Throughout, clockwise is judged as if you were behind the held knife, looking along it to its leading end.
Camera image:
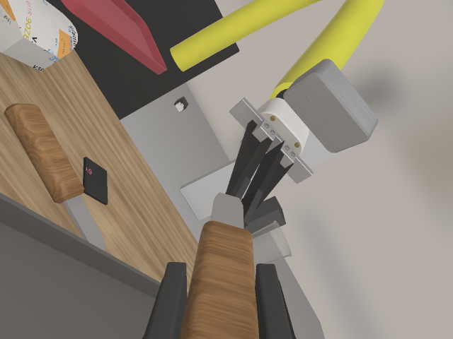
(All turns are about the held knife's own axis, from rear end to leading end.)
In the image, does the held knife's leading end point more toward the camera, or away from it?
Away
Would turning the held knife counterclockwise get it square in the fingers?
Yes
